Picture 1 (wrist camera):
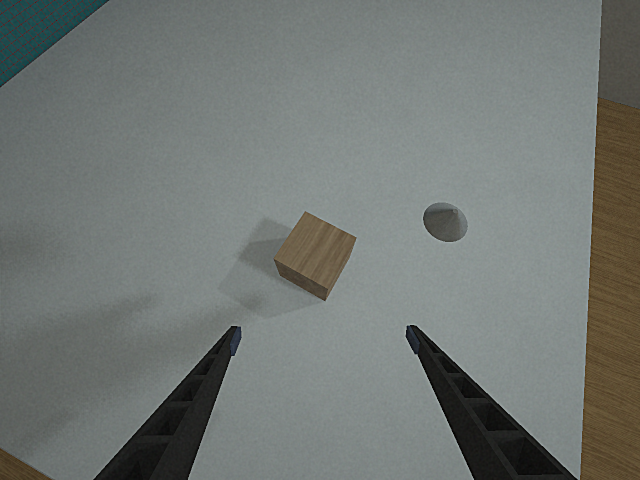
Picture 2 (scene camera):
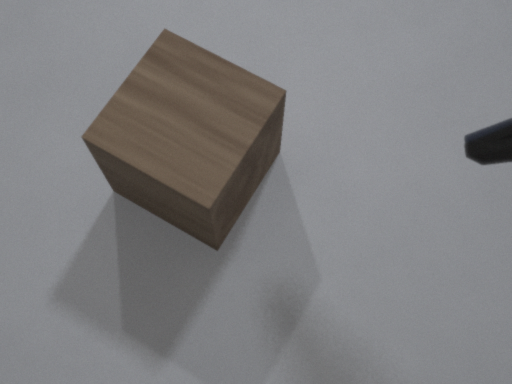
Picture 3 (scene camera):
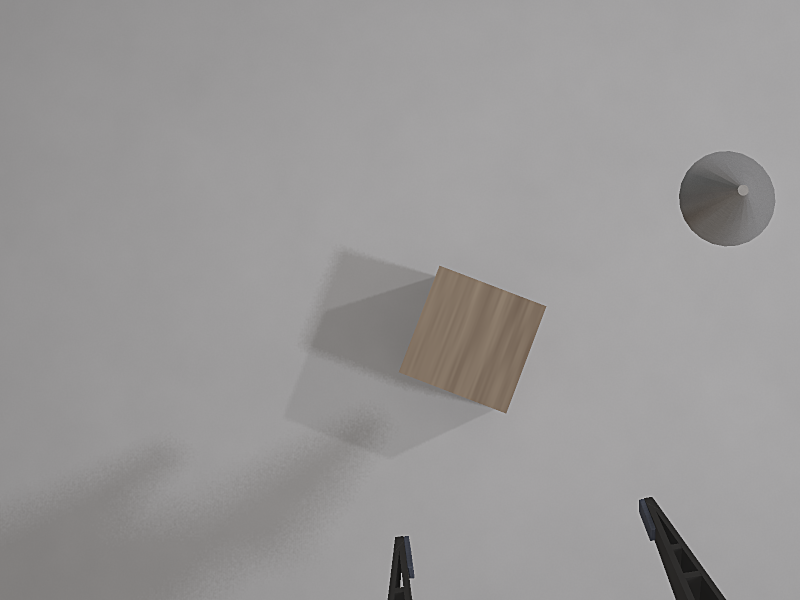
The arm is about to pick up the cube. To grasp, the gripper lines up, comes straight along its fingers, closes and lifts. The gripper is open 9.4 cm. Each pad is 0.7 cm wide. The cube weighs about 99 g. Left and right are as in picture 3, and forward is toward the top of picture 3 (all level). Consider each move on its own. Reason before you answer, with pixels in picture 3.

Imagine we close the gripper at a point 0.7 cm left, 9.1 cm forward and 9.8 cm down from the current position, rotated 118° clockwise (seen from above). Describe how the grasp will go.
Open fingertips: (455, 399) and (514, 225)
Their height above the table: 2.4 cm
Way in: clear.
The fingers overlap it by 4.3 cm from their tips.
Width at the pads: 5.4 cm
Once gripped, the pads press on it head-on.
Weight: about 99 g
Center of mass: (469, 340)
The pads can hold that.
Answer: It's held firmly, and lifts cleanly.

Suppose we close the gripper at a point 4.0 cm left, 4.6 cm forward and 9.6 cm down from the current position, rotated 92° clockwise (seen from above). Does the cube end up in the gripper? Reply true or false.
Open fingertips: (410, 308) and (431, 494)
Their height above the table: 2.7 cm
Way in: clear.
The fingers overlap it by 1.8 cm from their tips.
They only catch its edge, so the first finger pushes it aside.
Answer: false

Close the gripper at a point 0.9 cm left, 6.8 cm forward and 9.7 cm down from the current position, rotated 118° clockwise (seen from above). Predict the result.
Open fingertips: (453, 445) and (512, 270)
Their height above the table: 2.6 cm
Way in: clear.
The fingers overlap it by 4.1 cm from their tips.
Width at the pads: 5.4 cm
Once gripped, the pads press on it head-on.
Weight: about 99 g
Center of mass: (469, 340)
The pads can hold that.
Answer: It's held firmly, and lifts cleanly.

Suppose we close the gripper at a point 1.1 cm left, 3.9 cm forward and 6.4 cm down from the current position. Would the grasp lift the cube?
Open fingertips: (384, 433) and (581, 402)
Their height above the table: 5.8 cm
Way in: clear.
Between the pads: nothing. They close 0.3 cm short of it.
Answer: No.

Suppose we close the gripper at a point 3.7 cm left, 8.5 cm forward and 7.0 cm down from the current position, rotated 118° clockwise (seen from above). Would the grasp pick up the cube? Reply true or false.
Open fingertips: (396, 414) and (459, 229)
Their height above the table: 5.2 cm
Way in: clear.
The fingers overlap it by 0.5 cm from their tips.
Width at the pads: 5.4 cm
Once gripped, the pads press on it head-on.
Weight: about 99 g
Center of mass: (469, 340)
The pads can hold that.
Answer: true

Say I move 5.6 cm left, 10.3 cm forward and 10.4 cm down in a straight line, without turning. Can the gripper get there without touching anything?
Path of the gripper's tip: (524, 522) to (389, 289)
Height above the table: 12.3 cm to 1.9 cm
After 10.0 cm, a finger hits the cube at (529, 350).
Answer: No

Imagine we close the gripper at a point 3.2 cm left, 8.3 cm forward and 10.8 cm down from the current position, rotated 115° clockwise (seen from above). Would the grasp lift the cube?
Open fingertips: (410, 415) and (460, 242)
Their height above the table: 1.5 cm
Way in: clear.
The fingers overlap it by 2.3 cm from their tips.
Width at the pads: 5.5 cm
Once gripped, the pads press on it head-on.
Weight: about 99 g
Center of mass: (469, 340)
The pads can hold that.
Answer: Yes.

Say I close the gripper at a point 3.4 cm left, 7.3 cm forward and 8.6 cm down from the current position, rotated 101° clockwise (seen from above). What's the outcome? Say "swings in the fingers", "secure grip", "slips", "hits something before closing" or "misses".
Open fingertips: (431, 442) and (437, 253)
Their height above the table: 3.6 cm
Way in: clear.
The fingers overlap it by 2.5 cm from their tips.
Width at the pads: 5.6 cm
Once gripped, the pads press on it about 5° from head-on.
Weight: about 99 g
Center of mass: (469, 340)
The pads can hold that.
Answer: secure grip
